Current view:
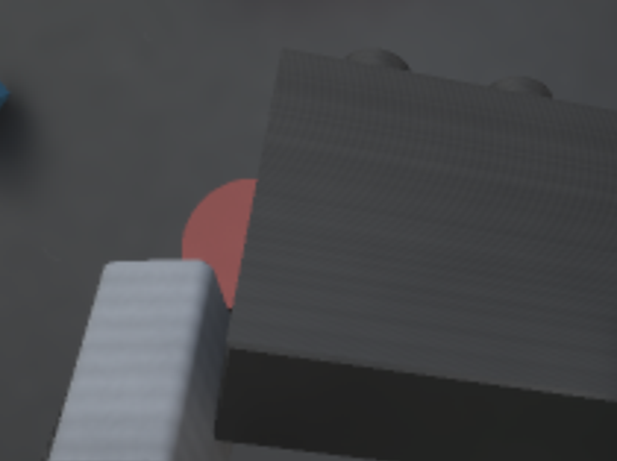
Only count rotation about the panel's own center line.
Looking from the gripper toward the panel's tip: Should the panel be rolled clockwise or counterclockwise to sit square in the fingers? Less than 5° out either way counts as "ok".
counterclockwise
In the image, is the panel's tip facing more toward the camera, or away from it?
away
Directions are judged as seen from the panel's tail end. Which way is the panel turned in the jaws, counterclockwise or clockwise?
clockwise
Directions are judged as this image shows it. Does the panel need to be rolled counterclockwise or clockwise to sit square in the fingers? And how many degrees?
16.1° counterclockwise
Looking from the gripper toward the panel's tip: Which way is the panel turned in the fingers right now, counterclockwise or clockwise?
clockwise
